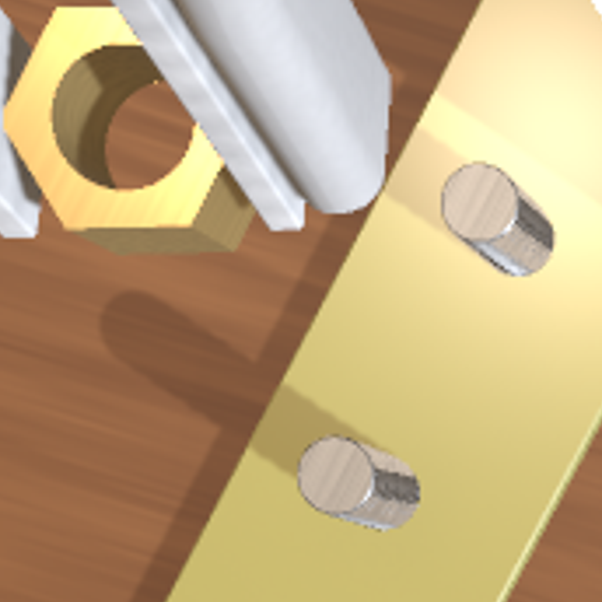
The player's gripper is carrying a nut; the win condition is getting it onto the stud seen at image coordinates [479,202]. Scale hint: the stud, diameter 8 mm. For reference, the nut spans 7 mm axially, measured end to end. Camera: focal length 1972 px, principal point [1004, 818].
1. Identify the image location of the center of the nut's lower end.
[173, 150]

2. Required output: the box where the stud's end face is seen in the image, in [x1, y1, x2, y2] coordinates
[439, 162, 518, 242]

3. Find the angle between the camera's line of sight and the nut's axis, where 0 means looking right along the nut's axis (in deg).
27.5°

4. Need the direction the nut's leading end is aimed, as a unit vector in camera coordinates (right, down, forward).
[0.02, -0.05, 1.00]

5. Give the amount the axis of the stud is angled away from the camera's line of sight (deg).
21.1°

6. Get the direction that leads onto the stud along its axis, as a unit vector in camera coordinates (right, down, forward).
[0.02, -0.05, 1.00]

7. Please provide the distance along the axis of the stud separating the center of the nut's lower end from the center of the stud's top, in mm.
69.1 mm

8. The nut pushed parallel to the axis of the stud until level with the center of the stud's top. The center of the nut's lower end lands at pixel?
[484, 358]

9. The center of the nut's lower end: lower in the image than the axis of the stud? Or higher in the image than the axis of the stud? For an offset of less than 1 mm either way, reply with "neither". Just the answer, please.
lower

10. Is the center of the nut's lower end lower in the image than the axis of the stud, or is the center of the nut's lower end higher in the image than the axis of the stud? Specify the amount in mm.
lower, 14.9 mm

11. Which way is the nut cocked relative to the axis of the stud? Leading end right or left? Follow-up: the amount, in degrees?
0.0°

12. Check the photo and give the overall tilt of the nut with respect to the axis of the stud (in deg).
0.2°

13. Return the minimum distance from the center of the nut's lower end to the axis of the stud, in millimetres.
14.9 mm
